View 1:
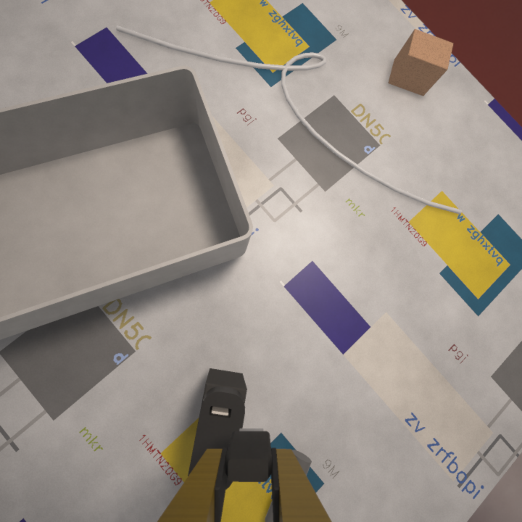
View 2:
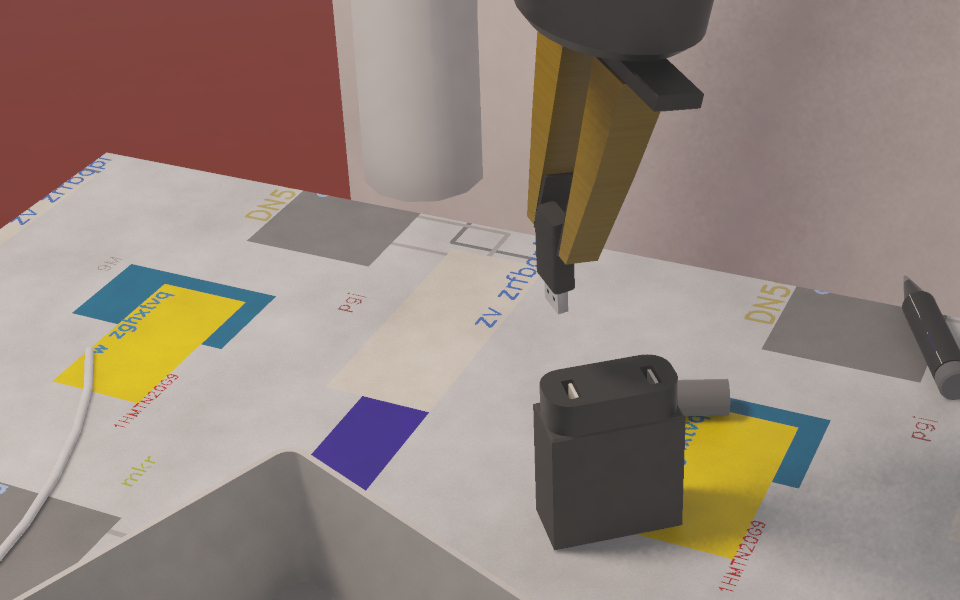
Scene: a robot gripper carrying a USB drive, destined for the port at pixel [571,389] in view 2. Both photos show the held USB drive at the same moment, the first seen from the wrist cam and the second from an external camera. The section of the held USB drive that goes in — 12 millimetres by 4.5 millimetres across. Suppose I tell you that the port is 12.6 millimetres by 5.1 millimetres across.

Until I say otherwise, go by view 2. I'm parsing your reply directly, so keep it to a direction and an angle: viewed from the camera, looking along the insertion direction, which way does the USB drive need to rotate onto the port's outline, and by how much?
clockwise 9°
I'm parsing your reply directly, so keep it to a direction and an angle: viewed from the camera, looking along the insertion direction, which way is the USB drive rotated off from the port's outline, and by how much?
counterclockwise 9°
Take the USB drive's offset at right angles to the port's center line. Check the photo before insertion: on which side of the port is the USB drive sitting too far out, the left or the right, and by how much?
The left, 5.1 mm
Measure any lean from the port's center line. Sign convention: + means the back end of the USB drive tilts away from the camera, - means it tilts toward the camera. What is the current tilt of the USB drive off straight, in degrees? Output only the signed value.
-7
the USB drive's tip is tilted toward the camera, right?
no
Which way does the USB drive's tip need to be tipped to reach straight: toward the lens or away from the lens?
Toward the lens, by 7°.
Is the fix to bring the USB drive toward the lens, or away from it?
Toward the lens, 15.1 mm.
